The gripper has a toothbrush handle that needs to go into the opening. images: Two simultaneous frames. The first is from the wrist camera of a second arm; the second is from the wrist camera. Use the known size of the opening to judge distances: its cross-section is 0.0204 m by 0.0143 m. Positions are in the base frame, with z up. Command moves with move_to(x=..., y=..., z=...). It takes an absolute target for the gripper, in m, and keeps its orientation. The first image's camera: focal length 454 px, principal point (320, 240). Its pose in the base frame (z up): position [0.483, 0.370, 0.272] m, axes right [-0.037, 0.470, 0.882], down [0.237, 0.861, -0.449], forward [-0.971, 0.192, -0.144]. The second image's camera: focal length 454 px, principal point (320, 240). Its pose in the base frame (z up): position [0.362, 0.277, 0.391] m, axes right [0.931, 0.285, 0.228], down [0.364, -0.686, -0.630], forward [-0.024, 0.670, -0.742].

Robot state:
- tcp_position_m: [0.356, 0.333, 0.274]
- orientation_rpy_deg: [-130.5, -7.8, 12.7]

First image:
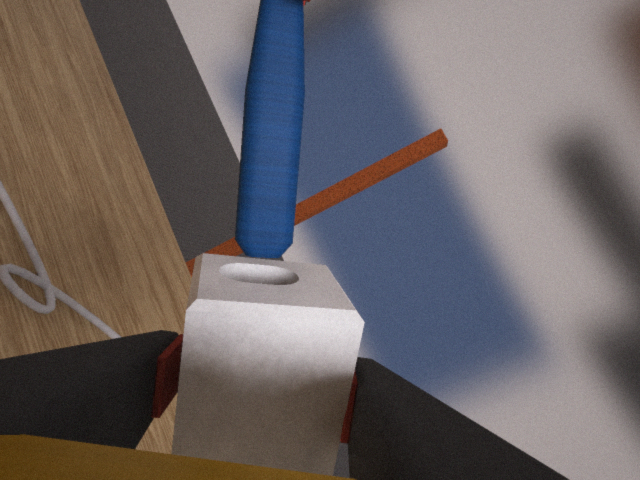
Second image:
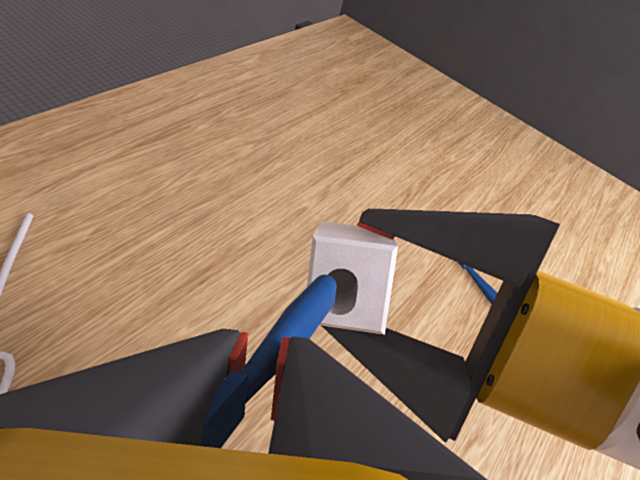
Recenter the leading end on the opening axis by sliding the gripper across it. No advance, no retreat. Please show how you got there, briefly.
Now at [0.356, 0.333, 0.274]
Move by [0.006, 0.000, 0.000]
x: 0.356 + 0.006 = 0.362
y: 0.333 + 0.000 = 0.333
z: 0.274 + 0.000 = 0.274
Answer: move_to(x=0.362, y=0.333, z=0.274)
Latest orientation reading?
[-130.5, -7.8, 12.7]
